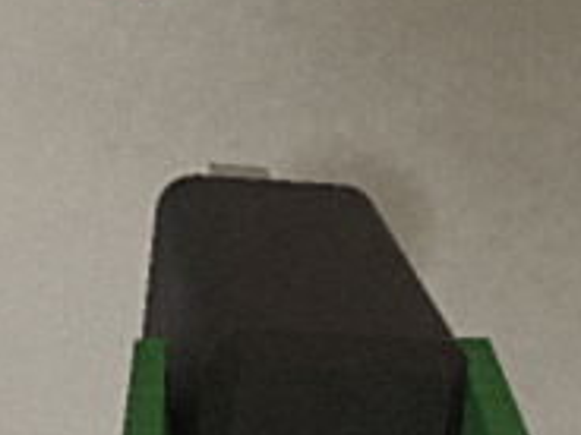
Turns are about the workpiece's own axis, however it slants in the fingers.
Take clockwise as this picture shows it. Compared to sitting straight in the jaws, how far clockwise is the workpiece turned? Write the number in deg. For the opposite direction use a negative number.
6.9
